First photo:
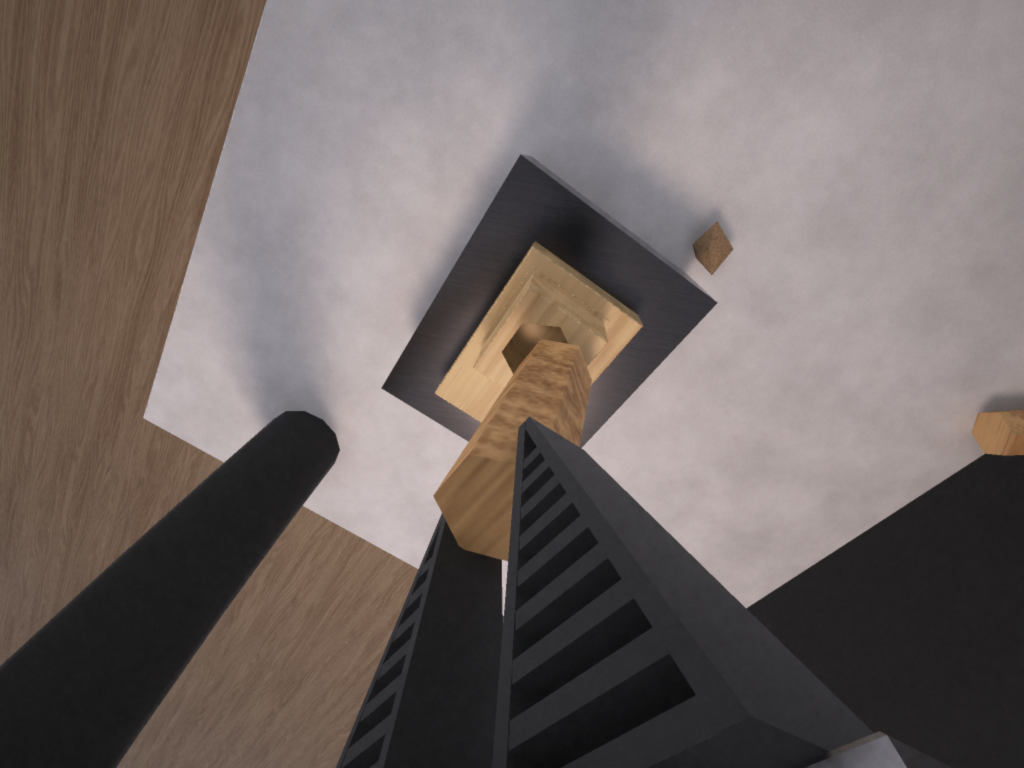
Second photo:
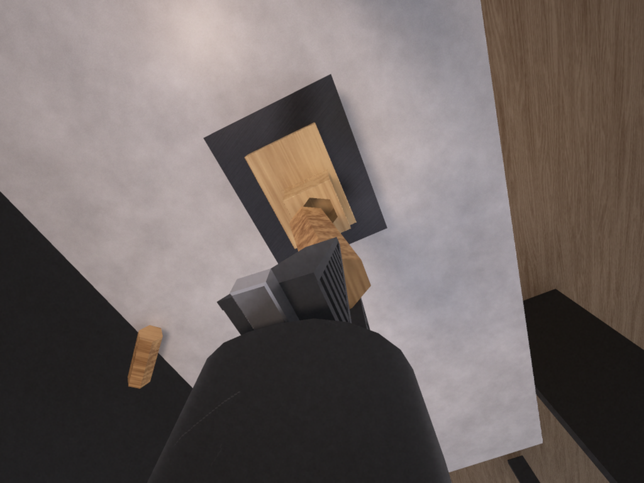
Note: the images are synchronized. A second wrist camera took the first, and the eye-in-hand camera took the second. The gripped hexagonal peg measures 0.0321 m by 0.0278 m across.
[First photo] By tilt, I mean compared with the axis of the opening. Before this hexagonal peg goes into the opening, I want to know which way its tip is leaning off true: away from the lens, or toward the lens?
Away from the lens
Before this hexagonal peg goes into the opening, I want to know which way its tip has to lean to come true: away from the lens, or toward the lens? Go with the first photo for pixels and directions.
Toward the lens
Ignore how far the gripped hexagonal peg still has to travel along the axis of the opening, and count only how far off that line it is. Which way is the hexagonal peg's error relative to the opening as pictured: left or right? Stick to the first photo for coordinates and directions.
Right
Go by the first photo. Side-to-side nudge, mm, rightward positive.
-8.1 mm
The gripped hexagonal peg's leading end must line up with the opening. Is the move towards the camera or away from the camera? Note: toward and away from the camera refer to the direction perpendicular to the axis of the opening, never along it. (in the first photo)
Towards
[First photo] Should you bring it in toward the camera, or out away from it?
In toward the camera
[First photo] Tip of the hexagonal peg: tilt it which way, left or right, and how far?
7° to the left
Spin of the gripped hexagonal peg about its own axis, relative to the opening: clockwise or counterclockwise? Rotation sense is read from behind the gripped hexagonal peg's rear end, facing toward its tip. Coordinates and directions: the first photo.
Clockwise
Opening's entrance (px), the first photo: (538, 355)
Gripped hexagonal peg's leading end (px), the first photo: (555, 372)
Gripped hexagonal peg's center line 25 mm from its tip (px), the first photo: (545, 394)
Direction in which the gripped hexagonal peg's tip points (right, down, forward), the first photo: [0.23, -0.36, 0.91]
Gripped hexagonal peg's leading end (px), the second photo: (308, 224)
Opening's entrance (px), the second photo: (317, 215)
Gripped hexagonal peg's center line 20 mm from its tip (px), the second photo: (313, 232)
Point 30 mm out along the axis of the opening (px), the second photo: (320, 229)
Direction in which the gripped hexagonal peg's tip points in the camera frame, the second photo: [-0.20, -0.36, 0.91]
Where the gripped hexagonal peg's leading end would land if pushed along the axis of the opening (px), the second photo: (308, 220)
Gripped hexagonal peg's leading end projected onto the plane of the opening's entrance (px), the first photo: (555, 365)
